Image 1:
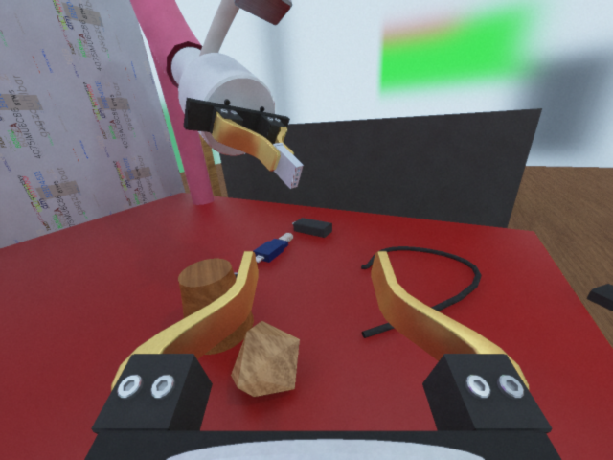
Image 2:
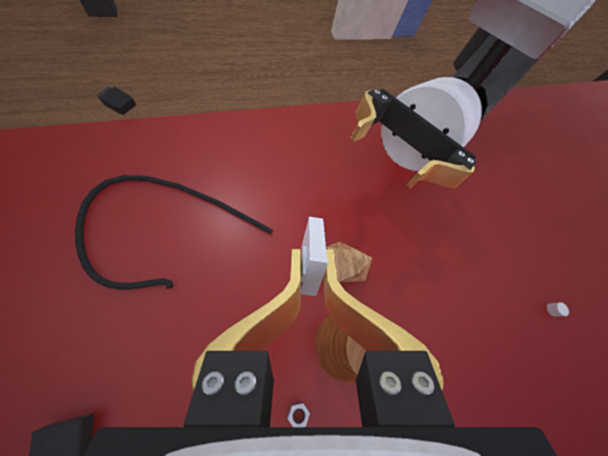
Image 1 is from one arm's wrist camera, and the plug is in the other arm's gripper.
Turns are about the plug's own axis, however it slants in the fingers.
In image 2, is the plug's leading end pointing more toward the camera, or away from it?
away
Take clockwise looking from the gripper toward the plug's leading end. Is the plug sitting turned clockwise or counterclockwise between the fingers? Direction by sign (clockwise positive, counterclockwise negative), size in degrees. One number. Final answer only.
11
